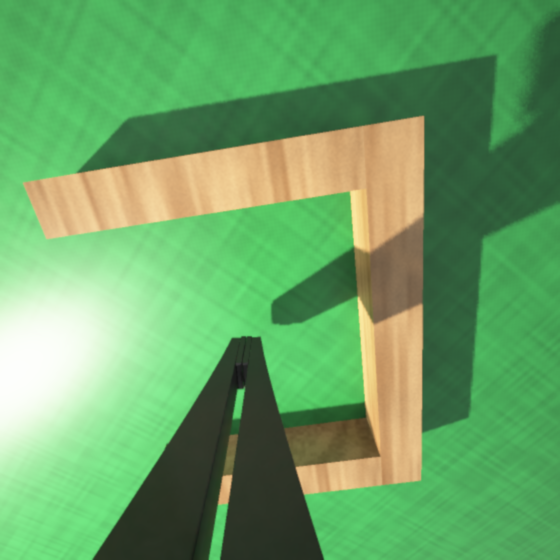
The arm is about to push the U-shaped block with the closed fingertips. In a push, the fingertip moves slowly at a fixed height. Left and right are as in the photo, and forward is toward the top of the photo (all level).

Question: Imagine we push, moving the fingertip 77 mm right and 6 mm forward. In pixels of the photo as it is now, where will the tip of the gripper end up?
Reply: (464, 330)

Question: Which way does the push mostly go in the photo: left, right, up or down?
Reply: right

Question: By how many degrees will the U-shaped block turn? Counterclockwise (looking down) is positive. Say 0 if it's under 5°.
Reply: 0
